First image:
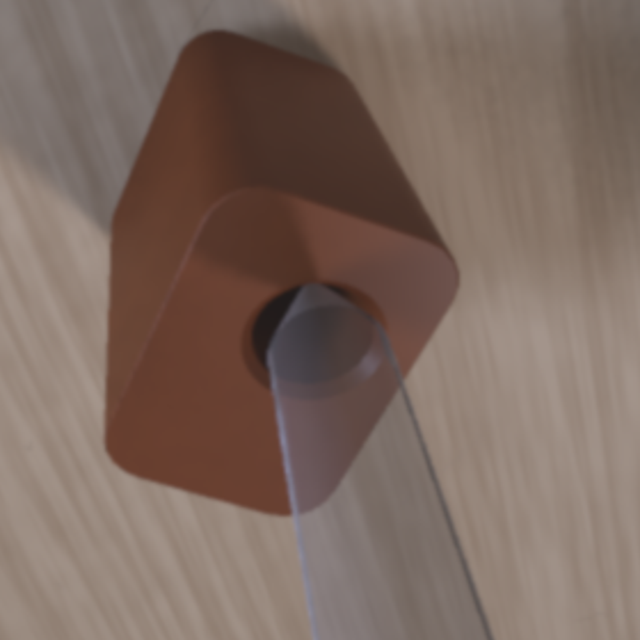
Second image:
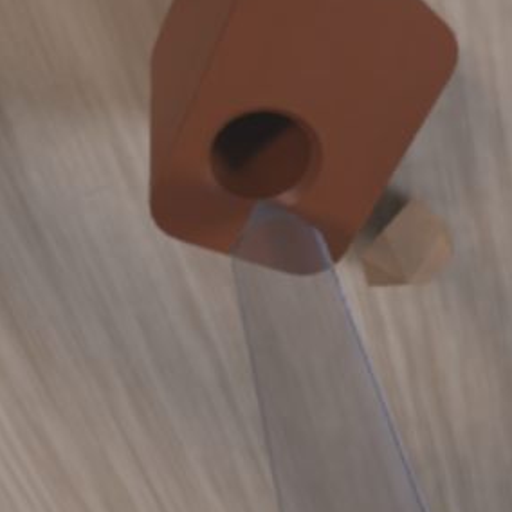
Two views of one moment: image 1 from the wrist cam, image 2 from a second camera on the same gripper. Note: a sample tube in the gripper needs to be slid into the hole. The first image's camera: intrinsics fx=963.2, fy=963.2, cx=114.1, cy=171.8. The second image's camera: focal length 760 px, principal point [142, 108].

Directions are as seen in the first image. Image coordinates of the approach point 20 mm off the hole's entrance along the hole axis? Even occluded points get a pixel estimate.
[340, 432]
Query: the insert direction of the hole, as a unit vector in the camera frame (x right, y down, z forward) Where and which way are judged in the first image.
[0.01, -0.45, 0.90]
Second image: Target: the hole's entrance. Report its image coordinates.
[261, 161]
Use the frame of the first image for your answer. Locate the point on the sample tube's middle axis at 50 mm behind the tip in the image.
[384, 575]
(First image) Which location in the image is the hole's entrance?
[314, 342]
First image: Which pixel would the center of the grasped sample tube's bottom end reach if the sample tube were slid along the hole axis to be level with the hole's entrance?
[312, 289]
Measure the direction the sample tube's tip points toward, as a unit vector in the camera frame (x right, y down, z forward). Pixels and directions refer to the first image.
[0.04, -0.45, 0.89]
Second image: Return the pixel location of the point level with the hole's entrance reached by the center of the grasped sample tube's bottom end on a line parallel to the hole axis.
[264, 205]
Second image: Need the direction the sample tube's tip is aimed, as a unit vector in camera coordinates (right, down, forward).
[-0.02, -0.44, 0.90]
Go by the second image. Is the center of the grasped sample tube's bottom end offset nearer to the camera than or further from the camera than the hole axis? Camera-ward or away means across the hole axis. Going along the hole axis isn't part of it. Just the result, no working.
further
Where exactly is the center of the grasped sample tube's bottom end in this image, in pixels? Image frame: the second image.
[265, 208]
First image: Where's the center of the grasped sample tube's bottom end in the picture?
[313, 294]
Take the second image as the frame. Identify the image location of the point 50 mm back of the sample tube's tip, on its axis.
[327, 429]
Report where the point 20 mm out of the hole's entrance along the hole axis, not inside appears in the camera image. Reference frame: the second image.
[277, 225]
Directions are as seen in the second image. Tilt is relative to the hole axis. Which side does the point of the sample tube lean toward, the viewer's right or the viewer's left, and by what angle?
The viewer's left, 2°
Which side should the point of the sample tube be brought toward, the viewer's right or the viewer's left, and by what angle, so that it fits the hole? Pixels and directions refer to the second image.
The viewer's right, 2°
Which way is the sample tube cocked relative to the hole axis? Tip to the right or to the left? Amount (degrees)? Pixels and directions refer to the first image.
right, 2 degrees
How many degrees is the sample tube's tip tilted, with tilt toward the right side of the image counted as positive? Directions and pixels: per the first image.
2°
